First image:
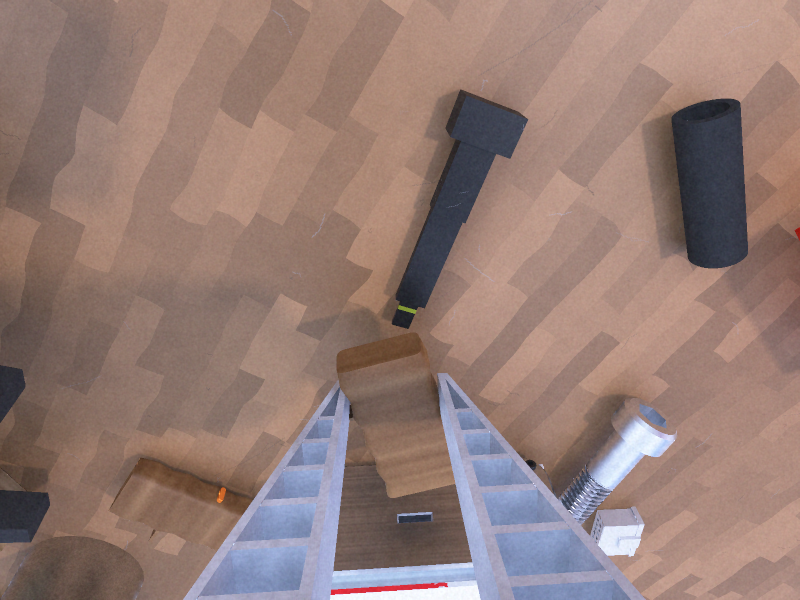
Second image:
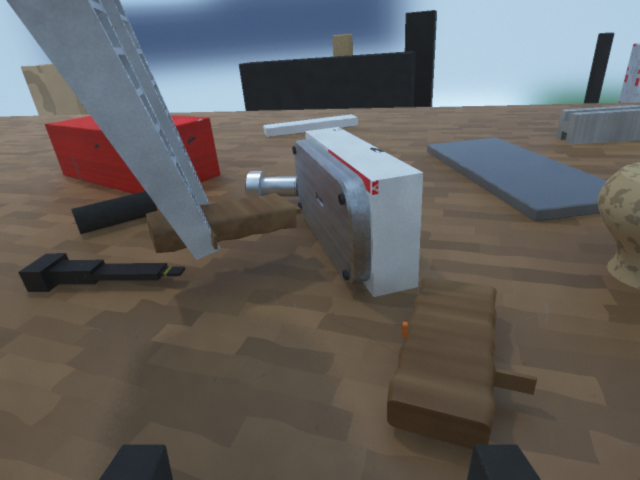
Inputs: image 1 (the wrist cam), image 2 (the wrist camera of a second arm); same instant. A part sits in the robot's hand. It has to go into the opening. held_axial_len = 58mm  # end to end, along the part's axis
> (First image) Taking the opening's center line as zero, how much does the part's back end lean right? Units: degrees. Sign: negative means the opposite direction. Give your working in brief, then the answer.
Leading end at [427, 487]
50 mm back along its center line: [386, 374]
If it were straight, that would be at [425, 358]
The difference has a component of 39.3 px left
At about 3.81 px/mm, that's 39.3 / 3.81 = 10.3 mm
Its back end leans asin(10.3 / 50) = 12° that way, so its leading end points right
Answer: -12
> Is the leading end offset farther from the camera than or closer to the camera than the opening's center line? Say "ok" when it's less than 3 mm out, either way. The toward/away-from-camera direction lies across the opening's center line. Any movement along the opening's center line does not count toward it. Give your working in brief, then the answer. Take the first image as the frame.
The first image: leading end at [427, 487], opening at [415, 517]
The second image: leading end at [296, 207], opening at [319, 199]
Let g be the gap along the axis, d the offset away from the first image's camera, and s the offset to the right in the first image
s ≈ 4.0 mm
In the first image it looks 8.6 mm out along the axis: 0.6 g + 0.8 d - 0.01 s = 8.6
In the second image it looks 10.2 mm out along the axis: 0.97 g + 0.09 d + 0.2 s = 10.2
Solving: g = 9.3 mm, d = 3.8 mm
Answer: farther
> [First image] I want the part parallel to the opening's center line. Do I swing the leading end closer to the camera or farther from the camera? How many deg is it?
closer, 6 degrees
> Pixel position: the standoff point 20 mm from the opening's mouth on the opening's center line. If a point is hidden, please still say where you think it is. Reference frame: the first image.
[413, 473]
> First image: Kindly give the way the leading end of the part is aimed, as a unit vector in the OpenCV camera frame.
[0.24, 0.79, 0.56]
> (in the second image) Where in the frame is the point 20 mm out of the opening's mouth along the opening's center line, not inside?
[271, 207]
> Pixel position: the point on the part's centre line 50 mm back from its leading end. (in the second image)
[173, 228]
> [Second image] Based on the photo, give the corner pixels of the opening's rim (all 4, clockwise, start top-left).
[315, 192], [322, 200], [322, 206], [316, 198]
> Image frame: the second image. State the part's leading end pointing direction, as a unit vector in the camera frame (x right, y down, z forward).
[0.89, -0.19, 0.42]
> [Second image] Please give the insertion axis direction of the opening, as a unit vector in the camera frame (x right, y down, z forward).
[0.96, -0.18, 0.21]
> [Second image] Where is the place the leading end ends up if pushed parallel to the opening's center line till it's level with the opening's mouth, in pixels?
[317, 204]
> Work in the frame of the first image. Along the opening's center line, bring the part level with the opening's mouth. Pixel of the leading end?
[427, 507]
